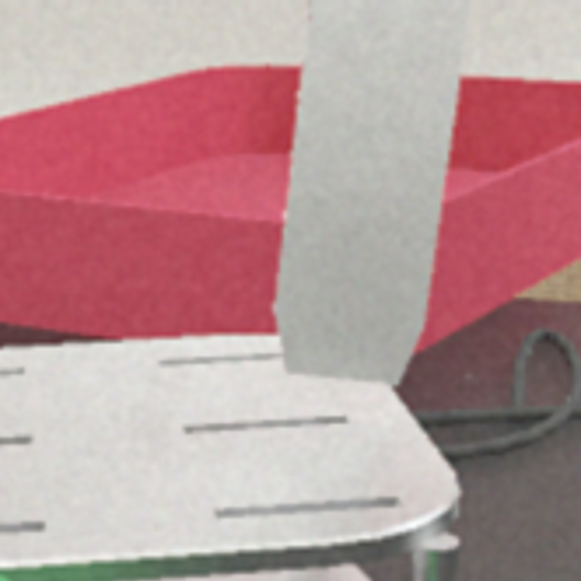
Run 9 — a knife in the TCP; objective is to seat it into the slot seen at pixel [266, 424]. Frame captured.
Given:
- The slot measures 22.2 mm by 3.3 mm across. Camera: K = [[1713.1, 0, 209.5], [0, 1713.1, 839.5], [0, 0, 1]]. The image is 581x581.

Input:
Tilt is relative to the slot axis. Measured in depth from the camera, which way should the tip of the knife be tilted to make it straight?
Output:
Away from the camera
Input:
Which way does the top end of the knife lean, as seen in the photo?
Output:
Right
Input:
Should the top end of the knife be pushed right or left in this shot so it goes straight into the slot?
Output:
Left.
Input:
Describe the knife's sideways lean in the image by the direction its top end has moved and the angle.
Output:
Right, 7°
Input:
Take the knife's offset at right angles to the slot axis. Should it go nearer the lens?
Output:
Yes
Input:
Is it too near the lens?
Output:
No
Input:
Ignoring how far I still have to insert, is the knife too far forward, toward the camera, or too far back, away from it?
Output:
It's too far back.
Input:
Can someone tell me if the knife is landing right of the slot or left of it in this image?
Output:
It's landing right of it.
